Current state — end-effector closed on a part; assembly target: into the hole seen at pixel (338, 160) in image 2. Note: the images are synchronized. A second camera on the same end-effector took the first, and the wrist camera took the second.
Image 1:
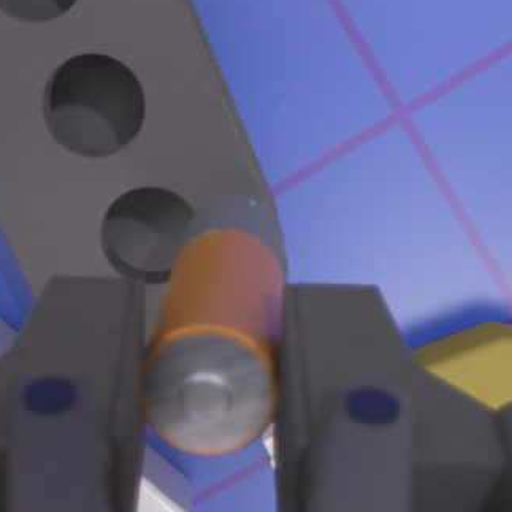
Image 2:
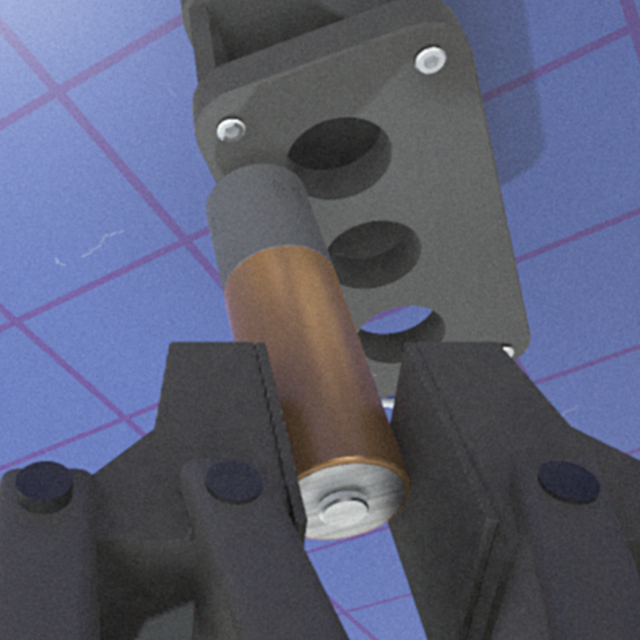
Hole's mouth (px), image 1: (150, 236)
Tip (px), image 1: (235, 240)
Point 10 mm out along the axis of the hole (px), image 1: (145, 253)
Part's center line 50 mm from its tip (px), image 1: (206, 393)
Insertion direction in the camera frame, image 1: [0.04, -0.25, 0.97]
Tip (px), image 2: (255, 203)
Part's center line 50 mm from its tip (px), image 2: (341, 502)
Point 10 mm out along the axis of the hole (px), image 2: (351, 205)
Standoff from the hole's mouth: 7.6 mm
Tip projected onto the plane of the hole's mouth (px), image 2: (249, 169)
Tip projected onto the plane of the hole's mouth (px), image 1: (234, 228)

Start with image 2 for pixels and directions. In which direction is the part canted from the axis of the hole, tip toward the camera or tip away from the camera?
Away

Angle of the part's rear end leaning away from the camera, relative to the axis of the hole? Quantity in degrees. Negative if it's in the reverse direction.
-2

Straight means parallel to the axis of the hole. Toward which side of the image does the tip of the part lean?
Left

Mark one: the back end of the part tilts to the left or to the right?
right

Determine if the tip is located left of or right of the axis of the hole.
Left
